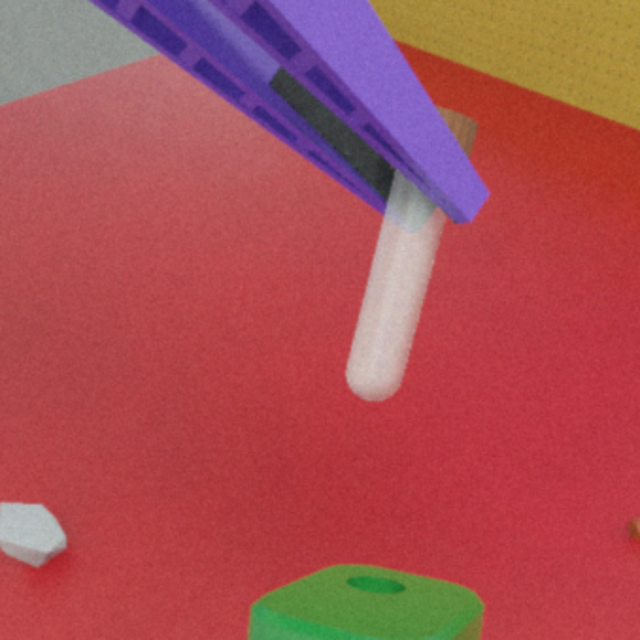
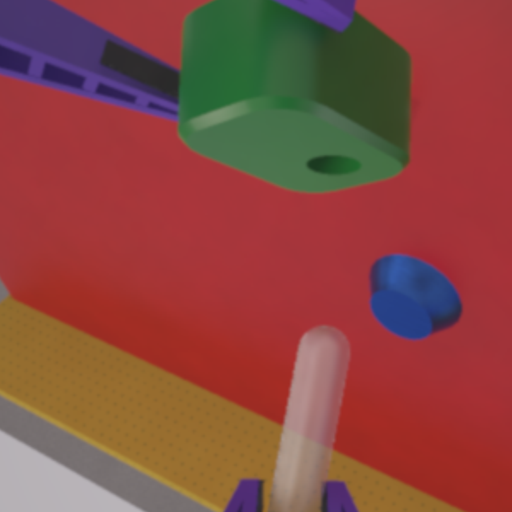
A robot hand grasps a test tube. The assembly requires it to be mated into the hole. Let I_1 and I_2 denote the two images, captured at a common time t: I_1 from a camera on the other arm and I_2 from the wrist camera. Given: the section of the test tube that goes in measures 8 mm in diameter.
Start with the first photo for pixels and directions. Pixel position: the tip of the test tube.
(367, 399)

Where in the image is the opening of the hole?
(376, 584)

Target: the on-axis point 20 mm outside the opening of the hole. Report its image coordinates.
(392, 456)

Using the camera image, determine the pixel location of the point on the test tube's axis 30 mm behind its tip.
(423, 184)

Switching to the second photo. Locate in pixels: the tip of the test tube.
(329, 326)

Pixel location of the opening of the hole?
(333, 165)

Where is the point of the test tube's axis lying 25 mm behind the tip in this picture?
(299, 483)

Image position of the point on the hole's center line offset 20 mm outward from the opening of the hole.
(330, 282)

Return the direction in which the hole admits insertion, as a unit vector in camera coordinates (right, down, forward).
[0.03, -1.00, 0.09]

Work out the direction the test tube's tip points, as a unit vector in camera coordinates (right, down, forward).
[0.19, -0.98, 0.02]

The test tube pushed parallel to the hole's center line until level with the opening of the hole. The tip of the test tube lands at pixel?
(333, 153)

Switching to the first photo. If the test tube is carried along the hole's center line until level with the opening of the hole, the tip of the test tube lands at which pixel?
(345, 585)

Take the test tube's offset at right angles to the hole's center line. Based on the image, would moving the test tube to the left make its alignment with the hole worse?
Yes

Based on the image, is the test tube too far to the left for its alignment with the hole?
Yes

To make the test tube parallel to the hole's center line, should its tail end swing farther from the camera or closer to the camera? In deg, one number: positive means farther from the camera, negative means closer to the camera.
6

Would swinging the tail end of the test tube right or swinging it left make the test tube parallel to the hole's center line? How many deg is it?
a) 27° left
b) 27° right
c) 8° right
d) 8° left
d

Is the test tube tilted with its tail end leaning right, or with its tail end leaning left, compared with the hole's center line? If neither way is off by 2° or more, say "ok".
right

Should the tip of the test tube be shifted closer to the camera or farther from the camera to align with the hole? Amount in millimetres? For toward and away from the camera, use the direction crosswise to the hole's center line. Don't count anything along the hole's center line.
farther, 2.8 mm
